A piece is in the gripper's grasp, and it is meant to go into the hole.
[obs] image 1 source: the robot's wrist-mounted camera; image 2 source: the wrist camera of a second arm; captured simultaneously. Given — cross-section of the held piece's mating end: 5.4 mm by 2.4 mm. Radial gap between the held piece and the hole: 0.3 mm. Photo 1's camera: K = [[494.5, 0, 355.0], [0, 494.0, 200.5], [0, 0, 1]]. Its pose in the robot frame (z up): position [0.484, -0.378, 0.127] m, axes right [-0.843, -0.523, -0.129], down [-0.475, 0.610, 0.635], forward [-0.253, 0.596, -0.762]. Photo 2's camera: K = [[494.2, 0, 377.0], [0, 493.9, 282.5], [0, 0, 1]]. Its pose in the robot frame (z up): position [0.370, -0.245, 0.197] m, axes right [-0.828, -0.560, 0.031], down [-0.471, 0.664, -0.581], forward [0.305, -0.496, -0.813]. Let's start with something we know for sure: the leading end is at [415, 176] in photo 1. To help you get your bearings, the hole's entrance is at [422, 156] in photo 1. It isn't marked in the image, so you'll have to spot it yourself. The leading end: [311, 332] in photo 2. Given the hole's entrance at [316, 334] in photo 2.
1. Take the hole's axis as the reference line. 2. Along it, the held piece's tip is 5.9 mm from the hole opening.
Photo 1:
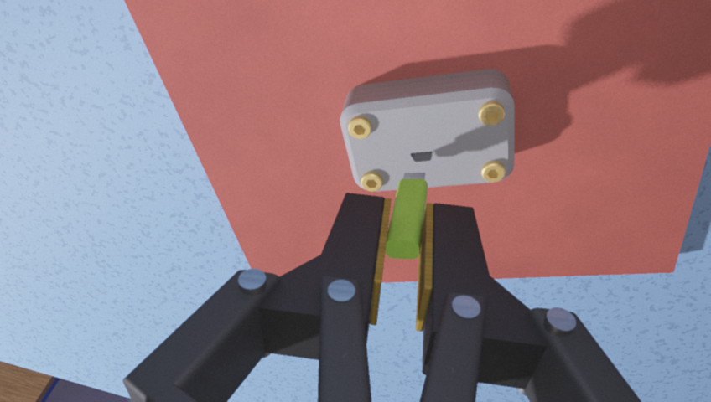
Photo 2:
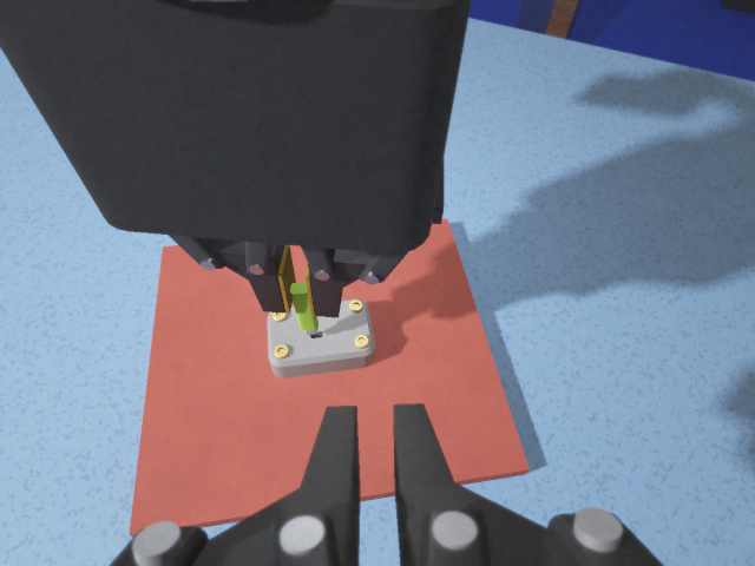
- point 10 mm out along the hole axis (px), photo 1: [421, 179]
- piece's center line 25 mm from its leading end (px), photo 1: [403, 239]
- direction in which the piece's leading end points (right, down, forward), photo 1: [0.19, -0.58, 0.79]
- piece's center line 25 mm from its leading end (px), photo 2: [301, 293]
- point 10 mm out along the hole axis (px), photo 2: [314, 322]
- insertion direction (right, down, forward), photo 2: [-0.03, 0.58, 0.81]
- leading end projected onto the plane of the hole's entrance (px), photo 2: [312, 339]
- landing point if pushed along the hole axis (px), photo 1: [415, 163]
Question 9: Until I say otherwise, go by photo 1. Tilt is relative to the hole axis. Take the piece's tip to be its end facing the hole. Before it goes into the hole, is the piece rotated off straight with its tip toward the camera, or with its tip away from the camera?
It's rotated with its tip away from the camera.
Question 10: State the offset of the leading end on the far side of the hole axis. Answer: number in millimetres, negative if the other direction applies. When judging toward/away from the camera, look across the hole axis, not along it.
+2.1
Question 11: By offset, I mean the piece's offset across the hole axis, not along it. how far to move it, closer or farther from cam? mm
closer, 2.1 mm
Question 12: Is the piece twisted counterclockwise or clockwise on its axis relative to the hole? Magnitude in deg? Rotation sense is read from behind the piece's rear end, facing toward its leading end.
clockwise, 4 deg
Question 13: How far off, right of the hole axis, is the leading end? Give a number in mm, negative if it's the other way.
-1.6
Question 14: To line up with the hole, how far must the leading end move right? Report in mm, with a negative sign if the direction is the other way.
+1.6
